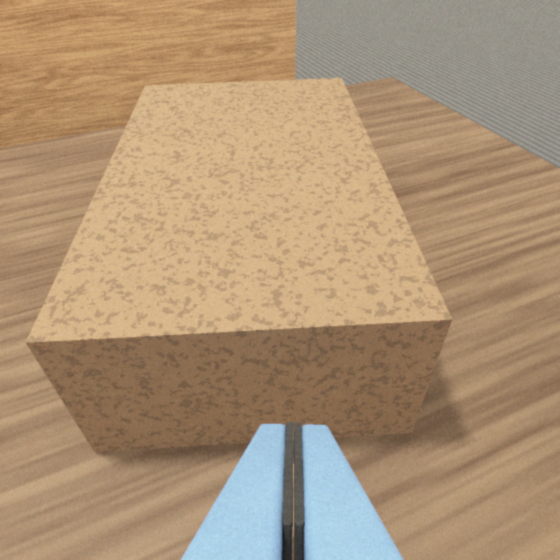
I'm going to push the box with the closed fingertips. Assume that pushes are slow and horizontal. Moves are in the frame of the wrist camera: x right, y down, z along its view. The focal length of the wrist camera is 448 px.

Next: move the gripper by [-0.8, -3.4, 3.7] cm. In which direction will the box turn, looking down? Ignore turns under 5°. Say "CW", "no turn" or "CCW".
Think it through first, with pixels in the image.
The push goes from [293, 436] to [267, 298].
In the image, it goes mostly up.
The center of mass is at [248, 219]. Projected to the push's height, it's at [244, 170].
The push's line passes through the center of mass.
Pushing up, through the center of mass, slides it with almost no turn.
Answer: no turn

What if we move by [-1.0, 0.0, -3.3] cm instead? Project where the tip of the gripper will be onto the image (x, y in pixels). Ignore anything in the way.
[244, 500]
